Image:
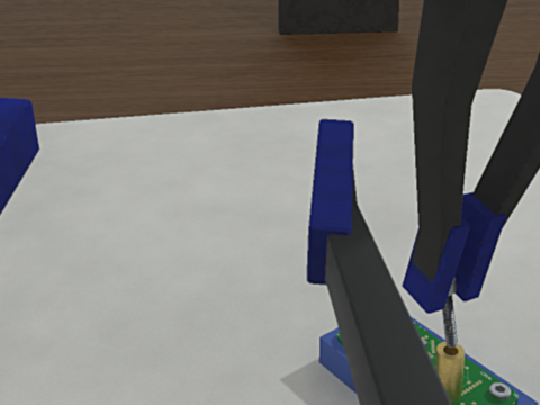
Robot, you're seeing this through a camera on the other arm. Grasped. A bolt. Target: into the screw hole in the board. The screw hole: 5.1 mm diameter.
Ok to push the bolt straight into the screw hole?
No. Tilt the bolt's tail end 8° to the right and 7° further from the camera, pivoting on its tip. Then push it straight in.
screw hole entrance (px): (450, 350)
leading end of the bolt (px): (451, 343)
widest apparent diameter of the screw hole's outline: 16 px
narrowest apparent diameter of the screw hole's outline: 10 px
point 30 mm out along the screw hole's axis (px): (456, 270)
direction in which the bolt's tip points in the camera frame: [0.17, 0.91, 0.38]
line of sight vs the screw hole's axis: 52°
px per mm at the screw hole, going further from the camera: 2.0
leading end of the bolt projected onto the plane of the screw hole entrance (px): (451, 349)
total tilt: 11°
